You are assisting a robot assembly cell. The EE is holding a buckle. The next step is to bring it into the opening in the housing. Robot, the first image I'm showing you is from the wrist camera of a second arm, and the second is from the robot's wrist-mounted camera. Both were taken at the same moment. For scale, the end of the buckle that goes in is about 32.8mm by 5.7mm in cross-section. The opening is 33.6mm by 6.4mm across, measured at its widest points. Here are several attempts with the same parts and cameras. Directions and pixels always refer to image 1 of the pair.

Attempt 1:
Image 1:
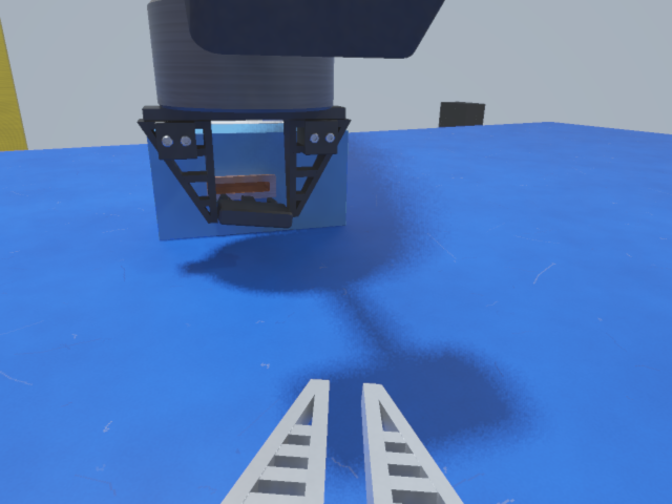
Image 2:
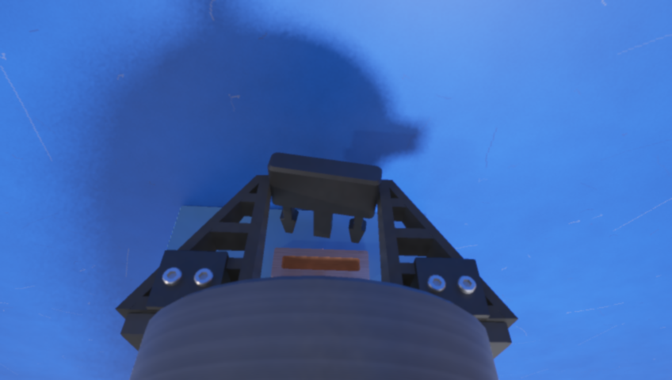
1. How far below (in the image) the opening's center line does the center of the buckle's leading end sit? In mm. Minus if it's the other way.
2.8
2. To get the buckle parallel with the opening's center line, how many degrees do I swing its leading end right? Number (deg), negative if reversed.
1
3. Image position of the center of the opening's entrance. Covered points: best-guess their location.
(242,187)

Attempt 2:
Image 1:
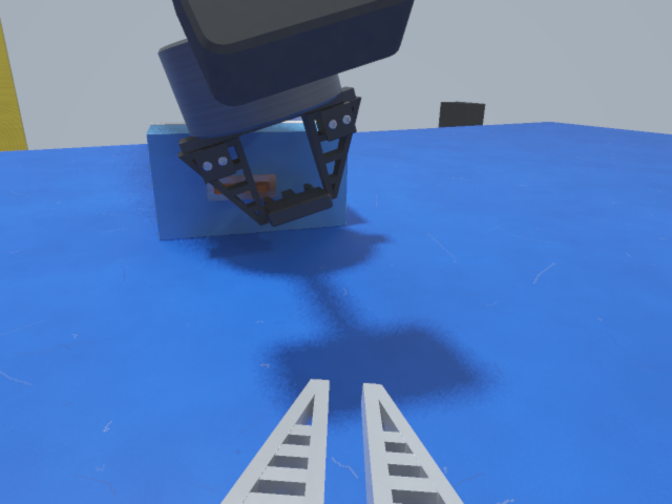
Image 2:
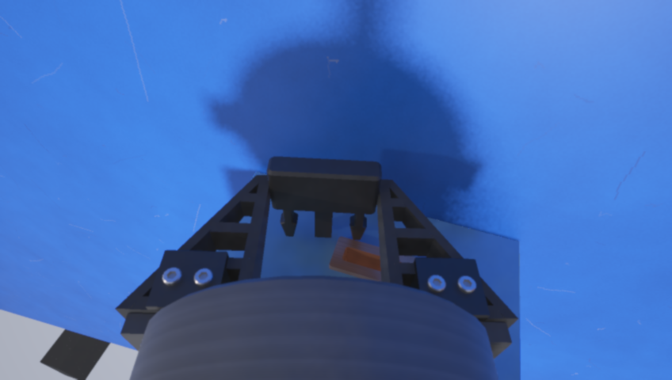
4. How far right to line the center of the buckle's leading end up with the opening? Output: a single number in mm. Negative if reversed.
-26.6
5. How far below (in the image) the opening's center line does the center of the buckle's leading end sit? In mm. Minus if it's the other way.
5.5
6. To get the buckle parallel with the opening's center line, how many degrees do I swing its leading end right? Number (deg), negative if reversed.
1
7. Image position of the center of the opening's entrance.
(242,187)

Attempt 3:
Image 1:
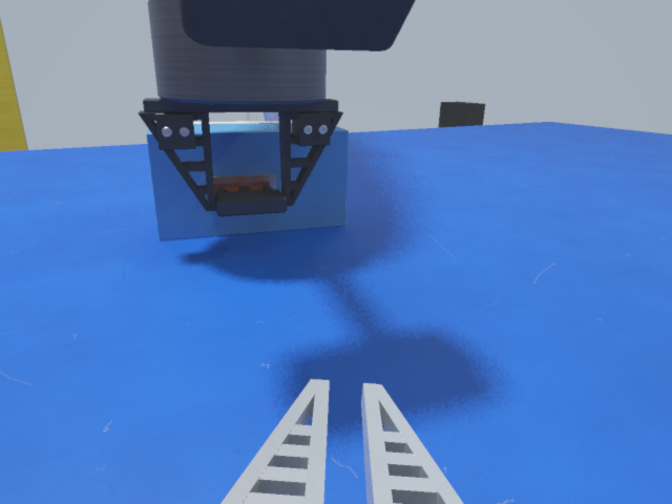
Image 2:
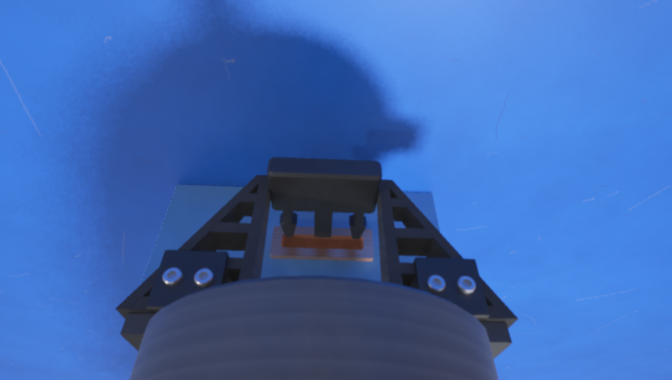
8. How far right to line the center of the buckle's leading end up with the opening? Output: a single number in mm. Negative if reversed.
0.0
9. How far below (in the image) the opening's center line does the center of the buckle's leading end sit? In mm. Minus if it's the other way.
0.0
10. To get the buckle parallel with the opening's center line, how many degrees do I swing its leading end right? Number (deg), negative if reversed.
0
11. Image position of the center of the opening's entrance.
(242,187)

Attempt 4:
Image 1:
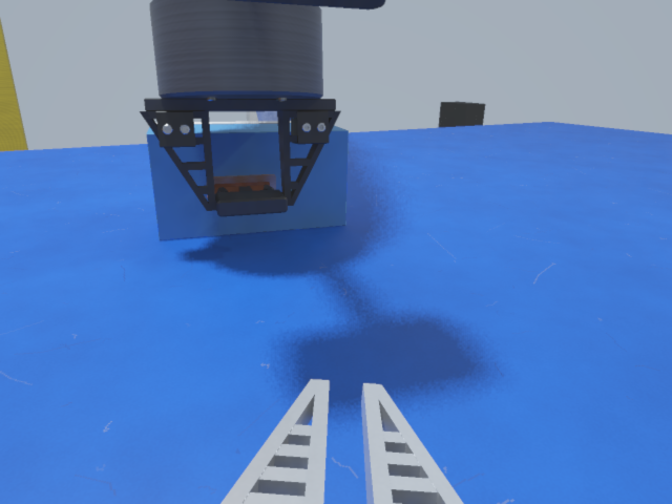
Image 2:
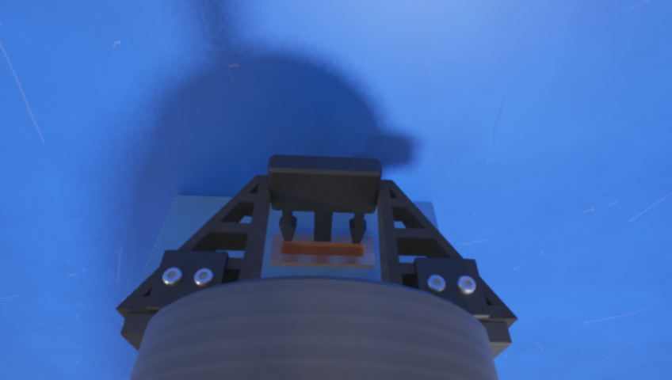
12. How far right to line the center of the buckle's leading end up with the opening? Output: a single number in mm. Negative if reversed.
-0.3
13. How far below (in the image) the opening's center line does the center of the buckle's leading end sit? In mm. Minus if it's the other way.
0.1
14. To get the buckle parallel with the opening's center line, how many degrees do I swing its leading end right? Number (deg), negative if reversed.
0
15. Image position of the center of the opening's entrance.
(242,187)

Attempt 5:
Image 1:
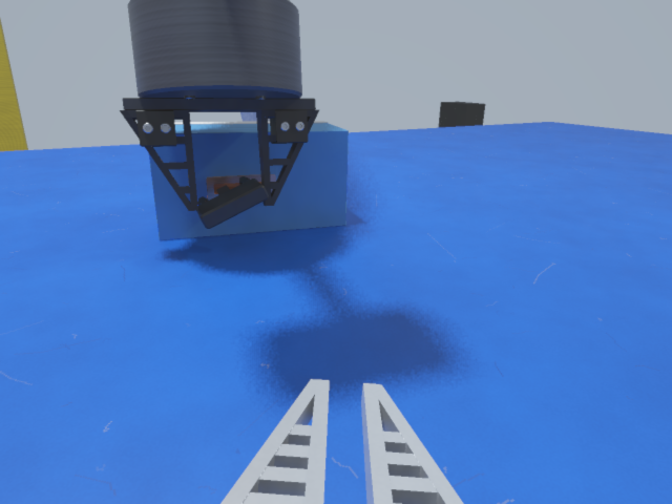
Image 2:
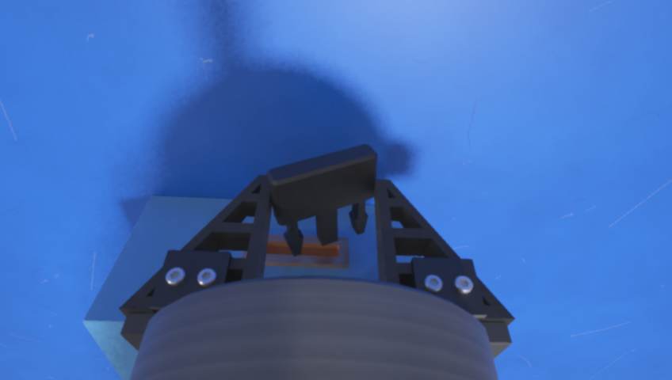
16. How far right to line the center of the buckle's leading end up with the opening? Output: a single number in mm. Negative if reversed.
11.8
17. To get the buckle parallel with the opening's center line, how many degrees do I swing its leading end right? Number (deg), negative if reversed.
5
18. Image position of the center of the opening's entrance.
(242,187)
